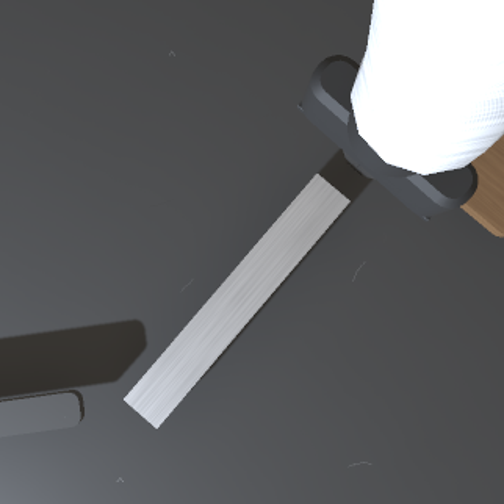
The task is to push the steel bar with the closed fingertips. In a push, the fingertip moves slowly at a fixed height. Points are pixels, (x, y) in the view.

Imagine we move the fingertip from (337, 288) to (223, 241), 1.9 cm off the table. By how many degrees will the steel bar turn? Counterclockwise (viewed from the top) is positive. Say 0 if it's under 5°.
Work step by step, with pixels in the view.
In the view, it goes mostly left.
The center of mass is at (237, 299).
The push's line passes above the center of mass.
Pushing left, above the center of mass, turns it counterclockwise.
Answer: 30
